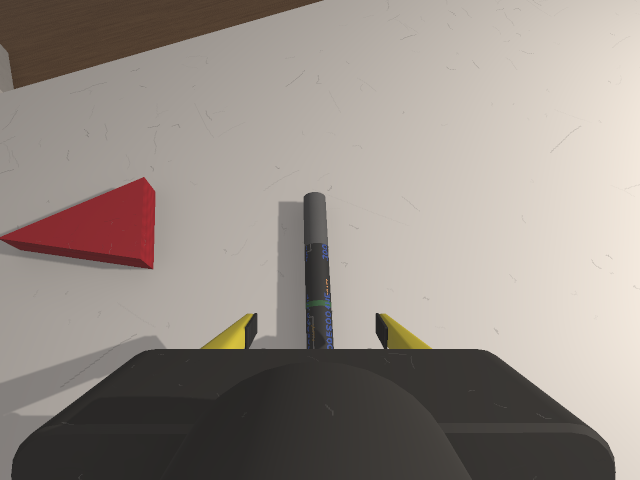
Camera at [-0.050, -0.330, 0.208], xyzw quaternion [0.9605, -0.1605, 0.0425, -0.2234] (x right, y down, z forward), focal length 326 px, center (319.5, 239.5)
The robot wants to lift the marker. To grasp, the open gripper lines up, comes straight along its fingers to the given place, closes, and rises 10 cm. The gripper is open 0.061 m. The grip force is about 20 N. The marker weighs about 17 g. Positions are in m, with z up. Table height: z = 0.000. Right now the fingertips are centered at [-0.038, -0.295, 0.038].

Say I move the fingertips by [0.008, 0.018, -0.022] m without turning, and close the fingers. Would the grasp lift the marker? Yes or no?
No
